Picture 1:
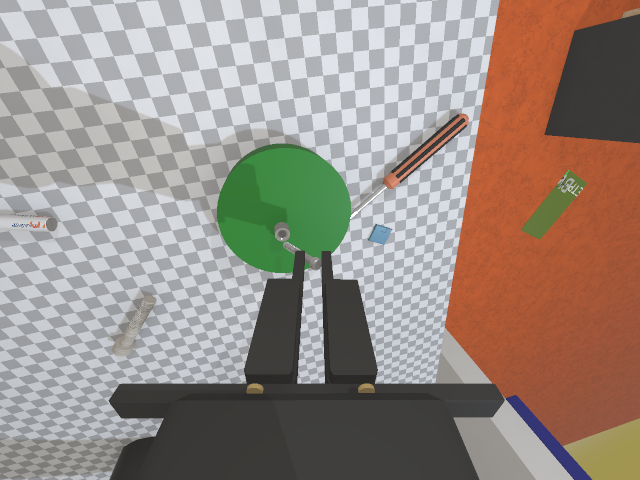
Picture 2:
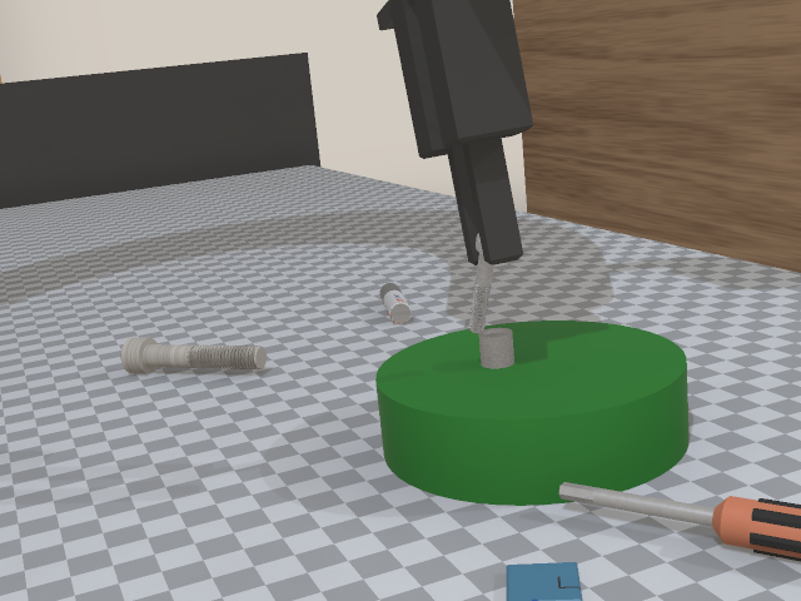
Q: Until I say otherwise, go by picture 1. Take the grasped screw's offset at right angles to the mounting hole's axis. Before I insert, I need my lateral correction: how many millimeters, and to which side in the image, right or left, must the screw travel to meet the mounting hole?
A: 1.1 mm, left
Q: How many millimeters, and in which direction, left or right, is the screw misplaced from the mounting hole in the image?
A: 1.1 mm, right
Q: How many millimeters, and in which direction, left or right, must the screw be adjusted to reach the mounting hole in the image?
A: 1.1 mm, left
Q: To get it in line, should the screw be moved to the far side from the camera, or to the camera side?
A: To the camera side, 6.8 mm.
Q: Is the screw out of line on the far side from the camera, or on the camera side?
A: On the far side from the camera, 6.8 mm.
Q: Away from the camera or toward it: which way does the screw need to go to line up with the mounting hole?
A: toward
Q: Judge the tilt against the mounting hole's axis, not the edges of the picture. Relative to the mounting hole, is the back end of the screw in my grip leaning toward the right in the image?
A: Yes
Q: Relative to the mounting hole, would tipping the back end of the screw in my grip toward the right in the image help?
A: No
